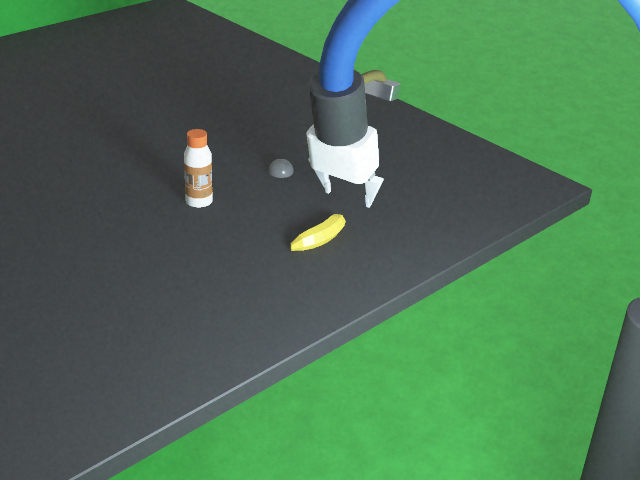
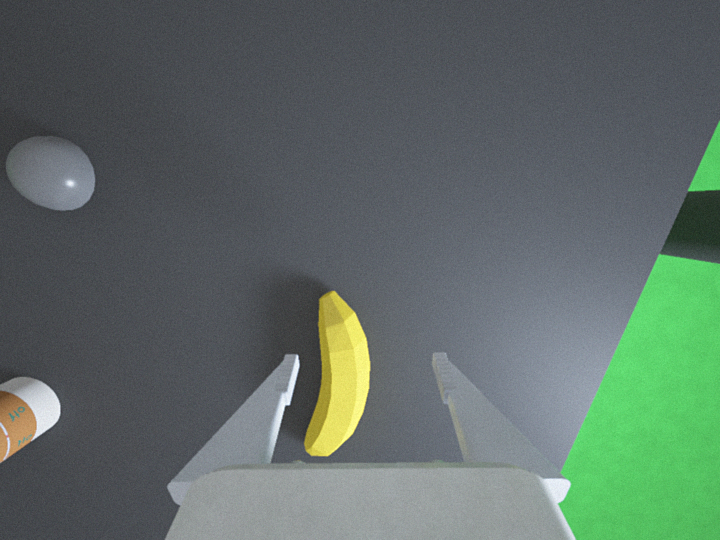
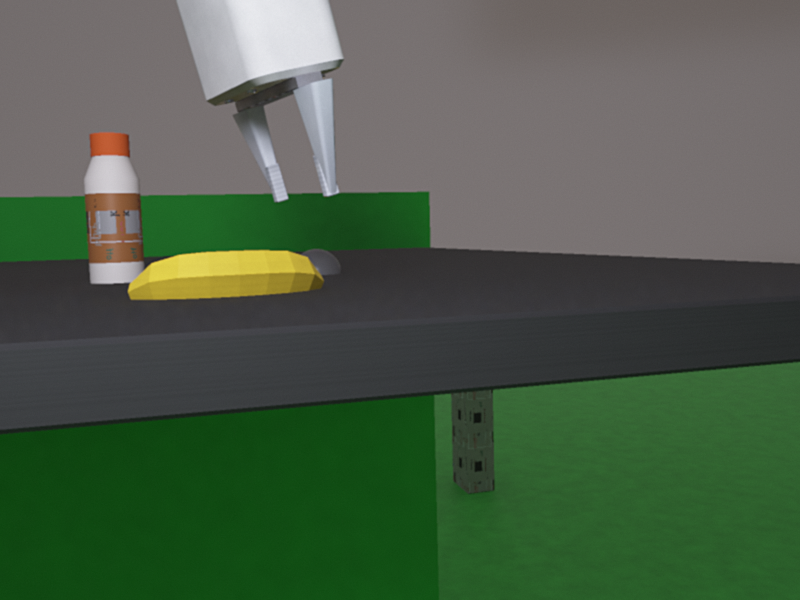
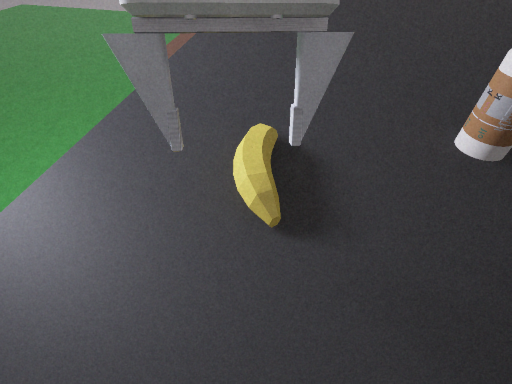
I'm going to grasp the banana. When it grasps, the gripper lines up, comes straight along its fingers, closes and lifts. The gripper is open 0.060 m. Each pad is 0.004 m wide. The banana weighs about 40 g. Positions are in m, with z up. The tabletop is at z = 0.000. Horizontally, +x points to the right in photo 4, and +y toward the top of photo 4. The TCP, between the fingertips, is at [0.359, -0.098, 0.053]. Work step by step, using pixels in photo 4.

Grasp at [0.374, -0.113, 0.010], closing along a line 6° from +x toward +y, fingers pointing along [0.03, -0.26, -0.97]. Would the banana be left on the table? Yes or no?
Open fingertips: [212, 220] and [307, 213]
Their height above the table: 0.010 m
Way in: clear.
The fingers overlap it by 0.002 m from their tips.
They meet a corner or a slope.
That's too steep for friction to hold.
Answer: Yes
